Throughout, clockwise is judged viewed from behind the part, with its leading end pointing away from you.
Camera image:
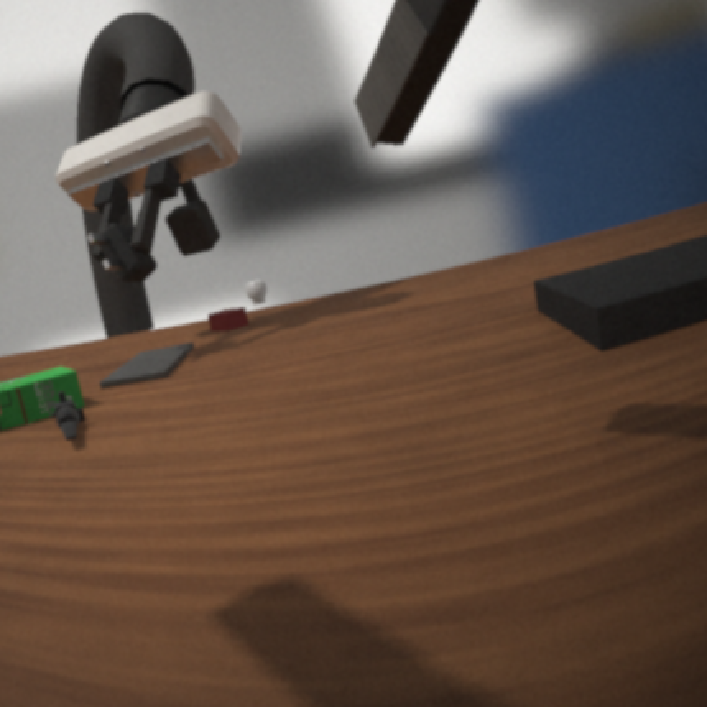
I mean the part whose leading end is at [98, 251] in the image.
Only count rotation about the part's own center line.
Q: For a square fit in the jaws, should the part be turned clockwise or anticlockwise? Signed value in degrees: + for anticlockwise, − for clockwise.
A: +27
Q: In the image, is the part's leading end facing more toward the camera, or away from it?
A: toward
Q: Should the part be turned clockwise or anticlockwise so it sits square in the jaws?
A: anticlockwise
